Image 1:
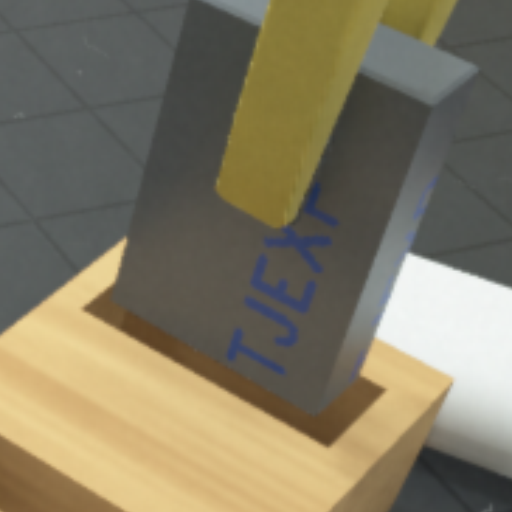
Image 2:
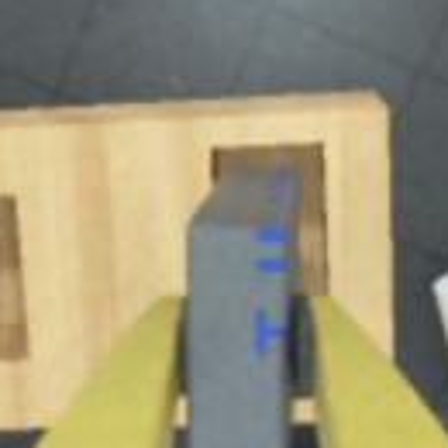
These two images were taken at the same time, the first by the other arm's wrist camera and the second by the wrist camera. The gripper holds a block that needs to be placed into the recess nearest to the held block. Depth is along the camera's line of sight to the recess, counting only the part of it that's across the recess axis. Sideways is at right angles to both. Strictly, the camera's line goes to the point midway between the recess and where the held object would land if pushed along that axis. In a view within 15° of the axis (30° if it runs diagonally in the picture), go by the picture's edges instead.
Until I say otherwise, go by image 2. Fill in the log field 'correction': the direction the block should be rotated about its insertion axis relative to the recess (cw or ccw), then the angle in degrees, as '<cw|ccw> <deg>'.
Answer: ccw 3
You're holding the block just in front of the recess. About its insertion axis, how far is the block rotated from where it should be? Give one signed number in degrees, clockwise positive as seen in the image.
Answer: +3°
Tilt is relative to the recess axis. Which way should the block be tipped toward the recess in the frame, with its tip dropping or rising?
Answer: rising
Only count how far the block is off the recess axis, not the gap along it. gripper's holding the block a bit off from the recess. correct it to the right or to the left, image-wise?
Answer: to the right
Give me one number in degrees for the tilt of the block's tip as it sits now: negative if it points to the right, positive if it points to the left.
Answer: -3°
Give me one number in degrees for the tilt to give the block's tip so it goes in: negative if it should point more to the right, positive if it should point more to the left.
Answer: +3°
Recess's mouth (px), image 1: x=231, y=348
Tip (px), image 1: x=230, y=341
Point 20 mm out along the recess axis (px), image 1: x=269, y=251
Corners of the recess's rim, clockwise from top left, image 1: x=80, y=309, x=143, y=258, x=387, y=389, x=328, y=448
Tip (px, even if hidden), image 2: x=263, y=272
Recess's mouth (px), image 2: x=271, y=269
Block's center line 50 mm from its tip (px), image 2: x=240, y=352
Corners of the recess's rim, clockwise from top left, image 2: x=209, y=147, x=324, y=141, x=332, y=387, x=222, y=390
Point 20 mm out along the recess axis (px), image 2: x=271, y=299
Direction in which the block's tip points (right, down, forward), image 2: [0.16, -0.19, 0.97]
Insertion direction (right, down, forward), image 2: [0.11, -0.22, 0.97]
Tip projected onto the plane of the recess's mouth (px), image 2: x=263, y=269
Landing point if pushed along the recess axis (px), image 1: x=226, y=352
